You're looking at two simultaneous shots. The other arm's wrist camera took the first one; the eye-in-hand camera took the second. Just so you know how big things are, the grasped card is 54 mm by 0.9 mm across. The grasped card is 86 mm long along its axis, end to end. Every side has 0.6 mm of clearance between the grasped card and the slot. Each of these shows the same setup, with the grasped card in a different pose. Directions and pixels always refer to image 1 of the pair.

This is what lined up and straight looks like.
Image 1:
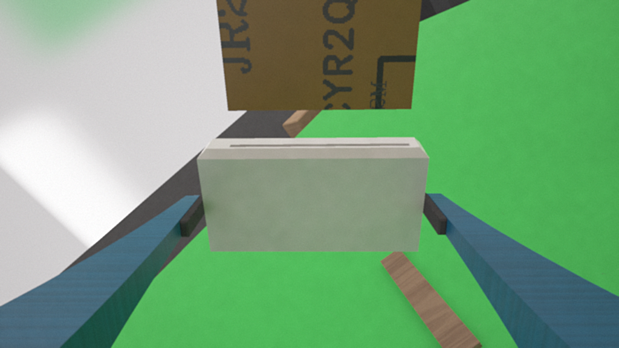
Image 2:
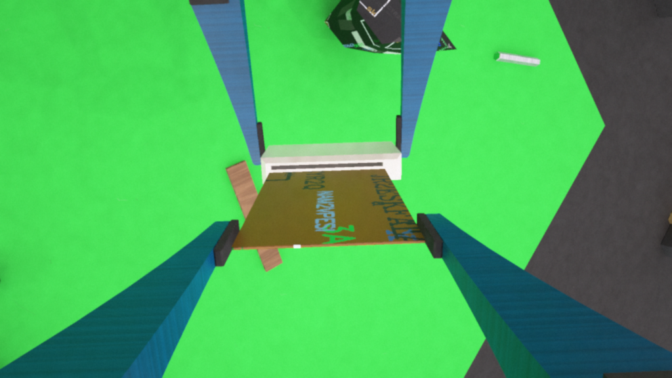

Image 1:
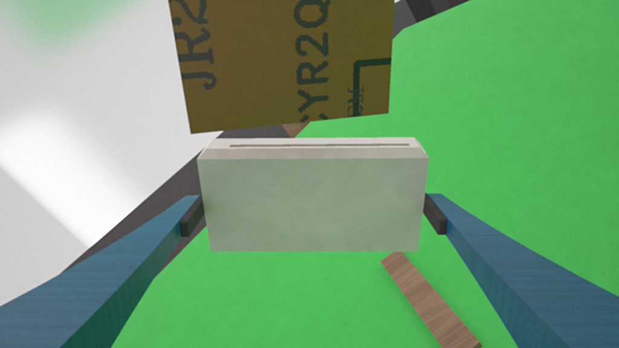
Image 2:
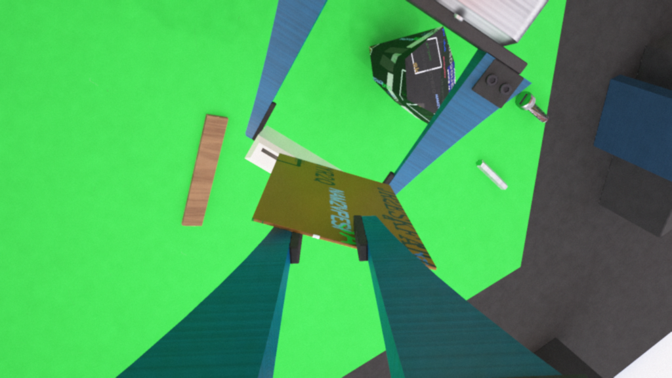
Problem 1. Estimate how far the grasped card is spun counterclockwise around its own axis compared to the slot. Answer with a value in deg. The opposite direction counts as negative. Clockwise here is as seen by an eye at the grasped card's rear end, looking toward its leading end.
15
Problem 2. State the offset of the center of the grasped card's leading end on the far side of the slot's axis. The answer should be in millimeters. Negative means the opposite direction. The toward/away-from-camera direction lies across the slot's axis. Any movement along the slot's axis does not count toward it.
-11.8
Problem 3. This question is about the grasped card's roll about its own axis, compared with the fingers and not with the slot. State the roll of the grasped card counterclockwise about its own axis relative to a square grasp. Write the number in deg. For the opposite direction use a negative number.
-19
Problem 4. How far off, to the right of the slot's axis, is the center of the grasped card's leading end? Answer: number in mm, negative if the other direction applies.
-7.1
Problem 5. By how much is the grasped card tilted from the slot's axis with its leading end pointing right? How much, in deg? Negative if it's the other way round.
1
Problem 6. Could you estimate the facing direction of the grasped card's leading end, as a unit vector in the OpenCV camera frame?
[0.03, 0.90, 0.43]

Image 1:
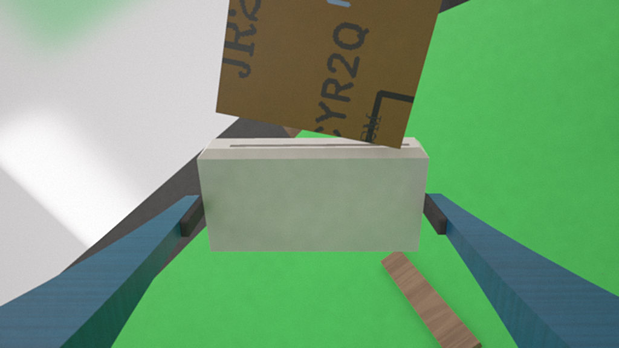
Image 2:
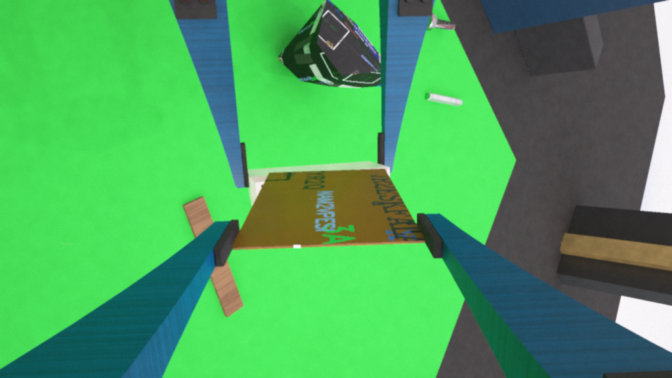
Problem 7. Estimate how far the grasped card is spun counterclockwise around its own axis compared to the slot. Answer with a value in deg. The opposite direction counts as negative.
0
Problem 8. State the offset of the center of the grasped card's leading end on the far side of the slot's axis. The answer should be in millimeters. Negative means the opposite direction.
-5.8
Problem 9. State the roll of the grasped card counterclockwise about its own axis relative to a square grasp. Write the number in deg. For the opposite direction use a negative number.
0
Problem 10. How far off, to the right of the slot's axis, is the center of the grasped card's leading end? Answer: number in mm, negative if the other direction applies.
-3.0
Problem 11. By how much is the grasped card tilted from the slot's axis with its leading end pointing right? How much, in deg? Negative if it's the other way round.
-12
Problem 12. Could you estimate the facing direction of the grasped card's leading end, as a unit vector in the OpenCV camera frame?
[-0.20, 0.93, 0.31]
